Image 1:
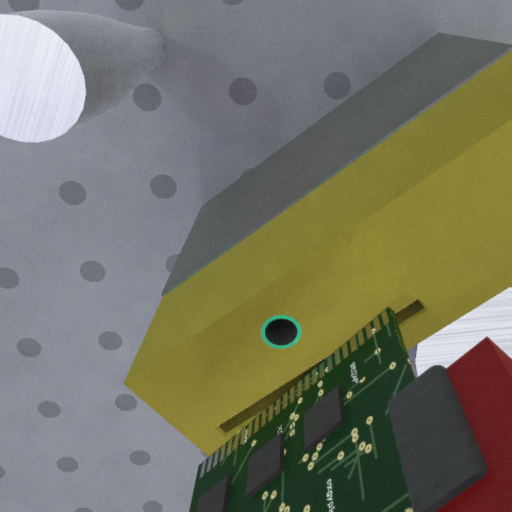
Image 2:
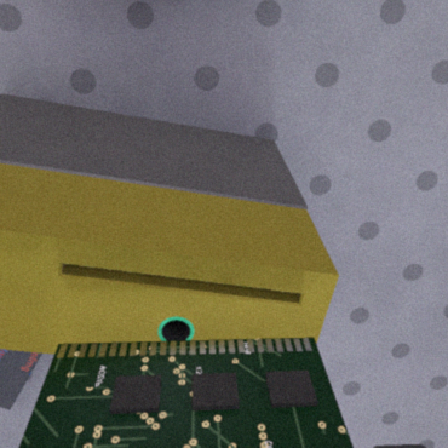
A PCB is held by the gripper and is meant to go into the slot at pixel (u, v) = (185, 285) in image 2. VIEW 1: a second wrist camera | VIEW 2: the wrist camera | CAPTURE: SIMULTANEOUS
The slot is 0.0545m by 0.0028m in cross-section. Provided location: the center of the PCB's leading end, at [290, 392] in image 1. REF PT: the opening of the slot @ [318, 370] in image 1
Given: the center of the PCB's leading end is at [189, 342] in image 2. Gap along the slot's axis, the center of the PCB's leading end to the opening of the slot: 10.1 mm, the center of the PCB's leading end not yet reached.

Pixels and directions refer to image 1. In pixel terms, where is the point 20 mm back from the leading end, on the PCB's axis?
[289, 489]
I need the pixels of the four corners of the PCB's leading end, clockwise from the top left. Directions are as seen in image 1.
[200, 462], [385, 308], [391, 313], [206, 466]
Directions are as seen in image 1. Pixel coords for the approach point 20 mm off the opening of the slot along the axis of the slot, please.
[323, 449]
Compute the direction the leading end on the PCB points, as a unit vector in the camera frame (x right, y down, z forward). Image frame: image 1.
[-0.06, -0.36, 0.93]
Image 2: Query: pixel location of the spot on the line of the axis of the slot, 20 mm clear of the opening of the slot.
[181, 352]
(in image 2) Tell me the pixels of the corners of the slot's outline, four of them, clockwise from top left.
[61, 264], [301, 294], [298, 304], [60, 275]
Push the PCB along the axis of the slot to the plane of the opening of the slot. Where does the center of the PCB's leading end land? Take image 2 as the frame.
[190, 310]
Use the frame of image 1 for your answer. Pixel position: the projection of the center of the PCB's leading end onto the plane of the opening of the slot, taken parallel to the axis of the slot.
[290, 357]
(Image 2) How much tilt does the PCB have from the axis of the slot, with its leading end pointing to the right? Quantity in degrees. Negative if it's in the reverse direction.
-1
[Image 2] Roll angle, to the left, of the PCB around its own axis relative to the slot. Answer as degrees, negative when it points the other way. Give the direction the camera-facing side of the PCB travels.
+9
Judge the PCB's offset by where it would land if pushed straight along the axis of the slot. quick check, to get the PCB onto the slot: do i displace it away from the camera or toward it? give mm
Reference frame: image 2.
toward the camera, 7 mm
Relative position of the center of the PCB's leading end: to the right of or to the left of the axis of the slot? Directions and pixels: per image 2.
right
